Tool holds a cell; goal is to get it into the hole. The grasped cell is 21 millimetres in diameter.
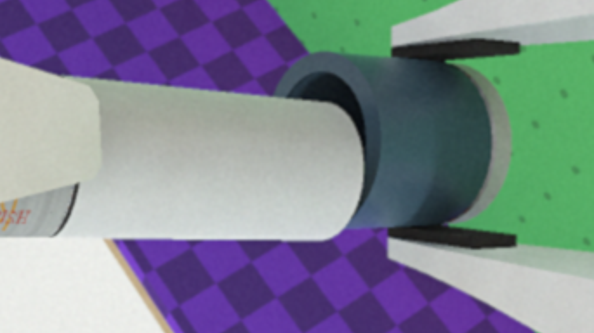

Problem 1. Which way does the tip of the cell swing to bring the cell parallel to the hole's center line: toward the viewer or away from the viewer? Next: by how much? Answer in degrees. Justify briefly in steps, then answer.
Tip at [321, 171]
30 mm back along its center line: [144, 161]
If it were straight, that would be at [150, 171]
The difference has a component of 6.7 px away from the viewer
At about 3.69 px/mm, that's 6.7 / 3.69 = 1.8 mm
Its back end leans asin(1.8 / 30) = 3° that way, so its tip points toward the viewer
Answer: 3° away
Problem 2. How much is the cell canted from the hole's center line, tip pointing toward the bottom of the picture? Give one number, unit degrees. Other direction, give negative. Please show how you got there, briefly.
Tip at [321, 171]
30 mm back along its center line: [144, 161]
If it were straight, that would be at [150, 171]
The difference has a component of 10.3 px toward the top of the picture
At about 7.39 px/mm, that's 10.3 / 7.39 = 1.4 mm
Its back end leans asin(1.4 / 30) = 3° that way, so its tip points toward the bottom of the picture
Answer: 3
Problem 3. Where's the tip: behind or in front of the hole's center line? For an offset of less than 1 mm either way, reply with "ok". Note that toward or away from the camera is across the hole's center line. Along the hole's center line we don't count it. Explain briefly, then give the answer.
Tip at [321, 171], hole at [318, 140]
Gap along the axis ≈ 1.5 mm
Pushed straight in, it lands at [328, 171]
Its miss has a component of 10.6 px toward the viewer
Scale that way ≈ 4.22 px/mm
Offset = 10.6 / 4.22 = 2.5 mm
Answer: In front
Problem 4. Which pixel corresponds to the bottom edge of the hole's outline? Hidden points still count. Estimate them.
[318, 210]
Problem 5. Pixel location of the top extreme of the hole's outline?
[318, 71]
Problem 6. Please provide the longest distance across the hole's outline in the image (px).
139
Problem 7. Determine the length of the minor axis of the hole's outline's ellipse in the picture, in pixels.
90
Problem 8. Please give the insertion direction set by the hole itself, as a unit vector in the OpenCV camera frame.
[0.82, 0.02, 0.57]
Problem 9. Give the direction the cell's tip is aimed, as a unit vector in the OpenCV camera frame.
[0.85, 0.07, 0.52]
